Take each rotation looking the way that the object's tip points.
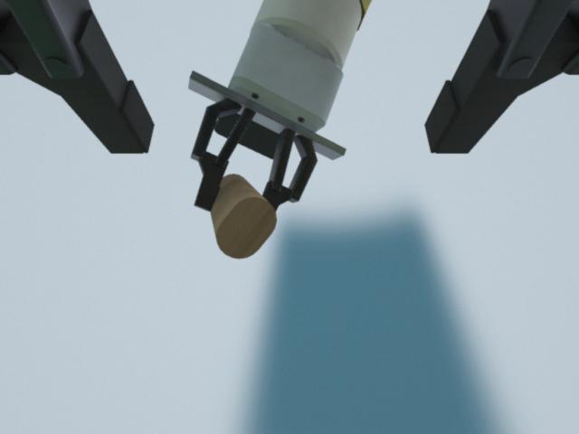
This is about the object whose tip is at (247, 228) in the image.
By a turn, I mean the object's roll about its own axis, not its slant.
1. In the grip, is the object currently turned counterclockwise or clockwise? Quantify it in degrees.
Counterclockwise, 15 degrees
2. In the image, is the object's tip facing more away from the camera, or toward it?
Toward
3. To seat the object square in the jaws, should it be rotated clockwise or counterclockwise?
Clockwise
